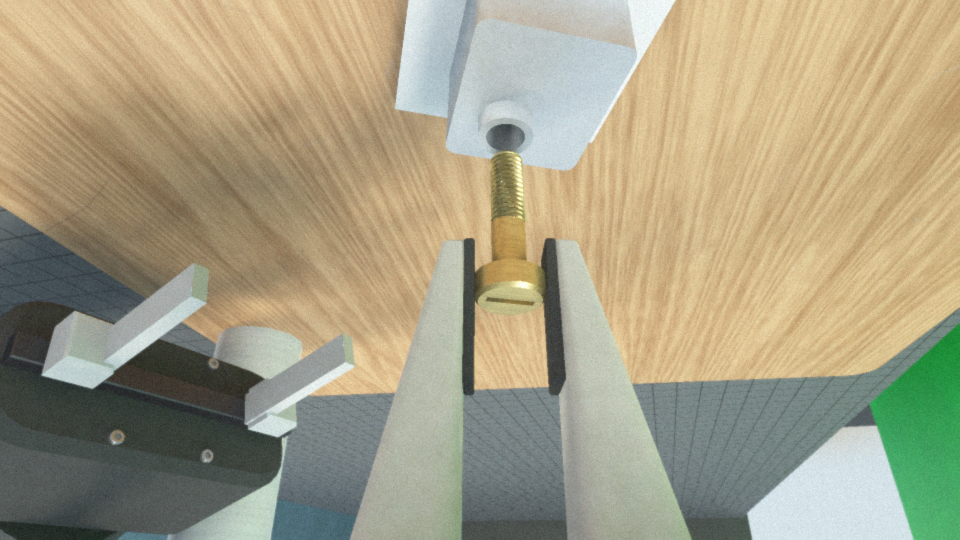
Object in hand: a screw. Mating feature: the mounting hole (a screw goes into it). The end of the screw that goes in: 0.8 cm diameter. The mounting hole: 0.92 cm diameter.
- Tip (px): (506, 160)
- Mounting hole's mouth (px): (505, 137)
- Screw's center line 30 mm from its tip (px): (509, 269)
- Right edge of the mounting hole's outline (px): (525, 137)
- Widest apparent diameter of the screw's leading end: 32 px
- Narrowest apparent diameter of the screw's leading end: 21 px
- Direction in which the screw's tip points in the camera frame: [0.00, -0.87, 0.49]
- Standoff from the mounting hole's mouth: 0.2 cm
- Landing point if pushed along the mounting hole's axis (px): (506, 154)

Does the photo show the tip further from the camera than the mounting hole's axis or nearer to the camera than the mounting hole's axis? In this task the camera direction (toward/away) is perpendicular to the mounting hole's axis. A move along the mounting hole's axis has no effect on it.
Further
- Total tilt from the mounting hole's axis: 1 degree
